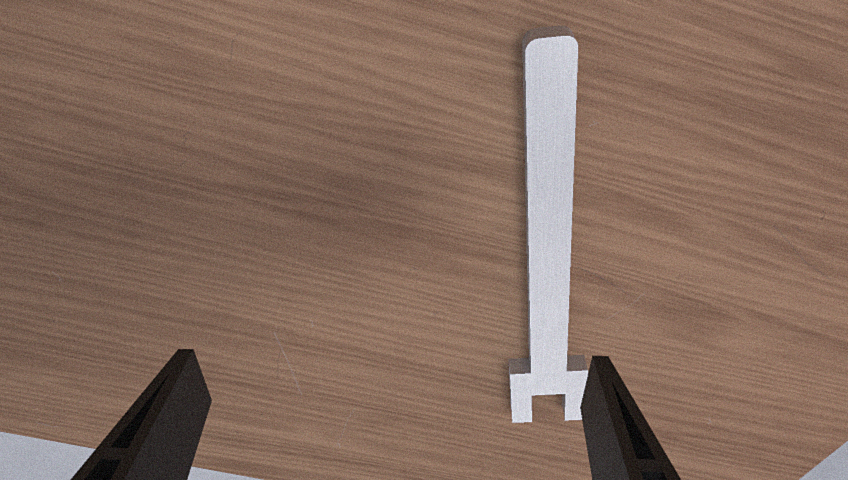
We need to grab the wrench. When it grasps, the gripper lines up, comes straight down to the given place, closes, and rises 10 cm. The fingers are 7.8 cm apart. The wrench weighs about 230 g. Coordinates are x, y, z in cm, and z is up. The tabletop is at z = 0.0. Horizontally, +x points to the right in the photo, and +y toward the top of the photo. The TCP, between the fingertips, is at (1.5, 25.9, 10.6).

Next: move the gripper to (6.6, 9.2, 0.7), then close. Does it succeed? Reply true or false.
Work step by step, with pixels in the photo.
Open fingertips: (441, 439) and (599, 443)
Their height above the table: 0.7 cm
Way in: clear.
Between the pads: nothing. They close 1.0 cm to the side of it.
Answer: false

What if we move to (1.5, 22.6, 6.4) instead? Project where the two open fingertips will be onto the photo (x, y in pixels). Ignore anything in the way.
(274, 336) and (541, 340)

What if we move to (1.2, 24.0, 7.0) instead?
(249, 315) and (539, 319)

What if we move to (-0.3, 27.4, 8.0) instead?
(145, 238) and (496, 242)
